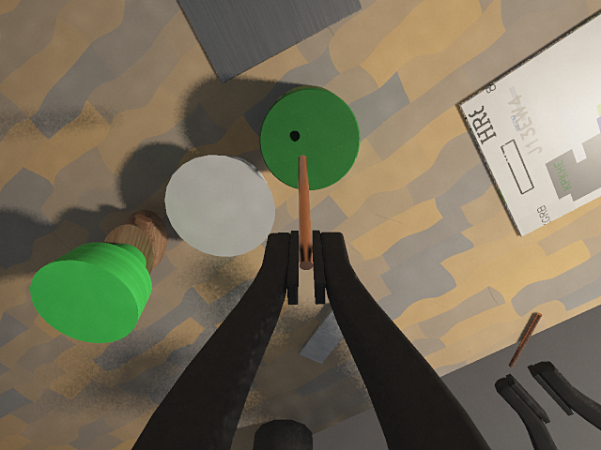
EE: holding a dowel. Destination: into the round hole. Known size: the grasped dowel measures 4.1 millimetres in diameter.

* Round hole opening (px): (294, 136)
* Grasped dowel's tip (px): (302, 159)
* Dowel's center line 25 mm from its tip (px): (303, 191)
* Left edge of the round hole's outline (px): (289, 136)
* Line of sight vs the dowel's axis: 30 degrees
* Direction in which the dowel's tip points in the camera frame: [-0.01, -0.66, 0.75]
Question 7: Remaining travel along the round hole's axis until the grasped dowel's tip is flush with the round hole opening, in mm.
Can't tell exactly when looking along the axis: roughly 25 to 45 mm. A side view would settle it.
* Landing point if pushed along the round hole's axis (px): (302, 141)
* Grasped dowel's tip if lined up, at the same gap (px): (292, 152)
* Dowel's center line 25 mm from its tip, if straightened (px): (302, 175)
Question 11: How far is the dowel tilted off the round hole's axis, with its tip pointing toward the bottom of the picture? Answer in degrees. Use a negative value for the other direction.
-16
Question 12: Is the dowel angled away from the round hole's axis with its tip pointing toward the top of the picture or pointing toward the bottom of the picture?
Up
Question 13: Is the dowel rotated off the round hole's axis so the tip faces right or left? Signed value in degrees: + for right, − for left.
-1
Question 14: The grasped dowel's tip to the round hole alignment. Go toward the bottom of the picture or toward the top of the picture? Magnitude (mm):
3.0 mm up
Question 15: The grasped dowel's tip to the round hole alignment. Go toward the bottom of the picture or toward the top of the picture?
Up
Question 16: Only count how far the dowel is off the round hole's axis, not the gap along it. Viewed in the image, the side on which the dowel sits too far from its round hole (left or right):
Right
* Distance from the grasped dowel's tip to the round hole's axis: 5.3 mm
